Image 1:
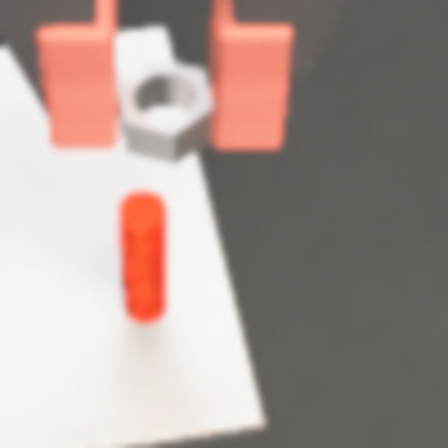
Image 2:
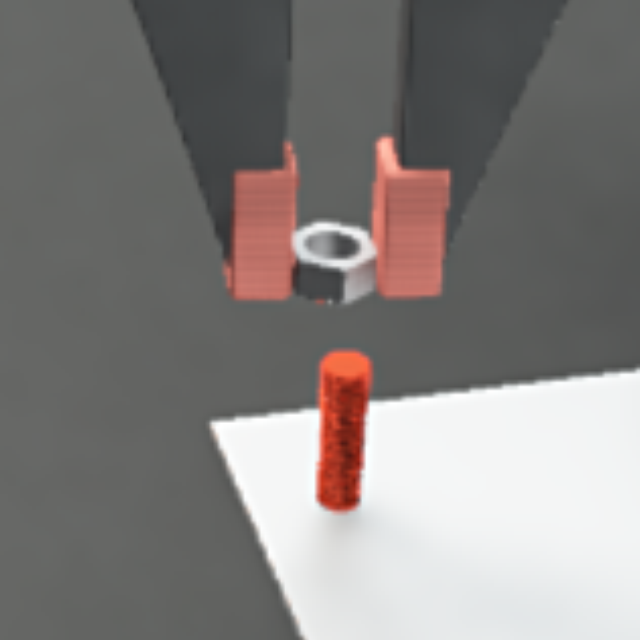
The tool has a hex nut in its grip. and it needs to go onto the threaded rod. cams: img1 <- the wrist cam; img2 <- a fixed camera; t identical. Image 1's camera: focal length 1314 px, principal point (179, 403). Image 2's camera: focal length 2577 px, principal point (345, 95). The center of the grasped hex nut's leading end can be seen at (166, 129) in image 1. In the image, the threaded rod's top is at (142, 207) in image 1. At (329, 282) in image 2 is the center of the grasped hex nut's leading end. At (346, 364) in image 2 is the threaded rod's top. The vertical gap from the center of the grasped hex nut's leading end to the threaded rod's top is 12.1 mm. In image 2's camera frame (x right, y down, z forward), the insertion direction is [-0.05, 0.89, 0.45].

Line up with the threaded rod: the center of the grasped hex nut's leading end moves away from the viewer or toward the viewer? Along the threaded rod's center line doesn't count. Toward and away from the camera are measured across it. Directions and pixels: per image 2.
Away
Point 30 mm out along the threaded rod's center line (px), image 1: (135, 9)
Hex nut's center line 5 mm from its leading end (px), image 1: (164, 96)
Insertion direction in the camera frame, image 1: [0.00, 0.52, 0.86]
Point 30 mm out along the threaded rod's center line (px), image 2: (361, 145)
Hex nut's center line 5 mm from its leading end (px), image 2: (333, 246)
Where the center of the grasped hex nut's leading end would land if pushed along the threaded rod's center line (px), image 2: (324, 368)
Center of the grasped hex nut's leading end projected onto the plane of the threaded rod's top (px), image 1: (167, 201)
